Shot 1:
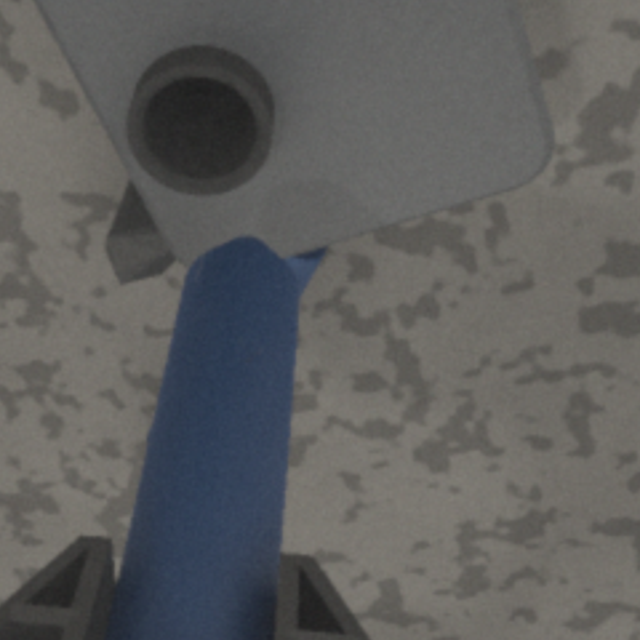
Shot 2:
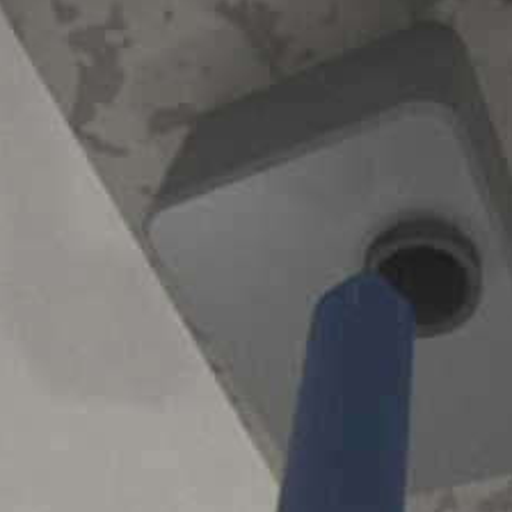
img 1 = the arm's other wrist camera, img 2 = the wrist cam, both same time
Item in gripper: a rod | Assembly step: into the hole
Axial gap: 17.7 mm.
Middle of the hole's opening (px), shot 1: (198, 133)
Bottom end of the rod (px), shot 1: (247, 254)
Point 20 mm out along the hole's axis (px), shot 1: (184, 197)
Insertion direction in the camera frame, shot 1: [0.13, -0.64, 0.76]
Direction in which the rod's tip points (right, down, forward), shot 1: [0.14, -0.61, 0.78]
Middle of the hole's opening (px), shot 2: (420, 289)
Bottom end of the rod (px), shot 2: (367, 287)
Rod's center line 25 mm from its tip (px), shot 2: (356, 376)
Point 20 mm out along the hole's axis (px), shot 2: (416, 348)
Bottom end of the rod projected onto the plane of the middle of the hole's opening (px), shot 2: (374, 237)
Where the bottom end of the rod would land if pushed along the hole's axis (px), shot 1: (254, 195)
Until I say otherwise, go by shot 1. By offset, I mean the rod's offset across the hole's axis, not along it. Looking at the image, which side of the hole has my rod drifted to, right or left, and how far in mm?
Right, 11.1 mm
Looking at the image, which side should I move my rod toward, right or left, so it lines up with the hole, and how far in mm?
Left, 11.1 mm
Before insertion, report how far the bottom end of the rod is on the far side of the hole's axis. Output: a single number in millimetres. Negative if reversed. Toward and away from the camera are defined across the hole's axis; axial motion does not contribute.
10.3
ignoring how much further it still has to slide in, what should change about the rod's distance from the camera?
make it closer
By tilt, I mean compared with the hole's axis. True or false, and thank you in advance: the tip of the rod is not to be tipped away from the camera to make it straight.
True
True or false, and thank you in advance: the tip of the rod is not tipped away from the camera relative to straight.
False
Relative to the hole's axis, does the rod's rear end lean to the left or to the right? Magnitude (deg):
Left, 1°
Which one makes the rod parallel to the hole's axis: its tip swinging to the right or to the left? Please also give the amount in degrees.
Left, 1°
